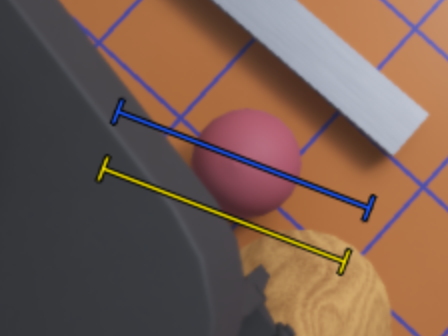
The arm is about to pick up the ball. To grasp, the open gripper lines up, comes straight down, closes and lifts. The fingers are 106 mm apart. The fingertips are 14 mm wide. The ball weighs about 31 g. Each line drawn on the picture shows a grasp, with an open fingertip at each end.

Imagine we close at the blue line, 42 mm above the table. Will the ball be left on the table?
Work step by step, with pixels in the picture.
Open fingertips: [117, 111] and [368, 208]
Way in: clear.
The fingers overlap it by 4 mm from their tips.
They meet a corner or a slope.
That's too steep for friction to hold.
Answer: Yes.
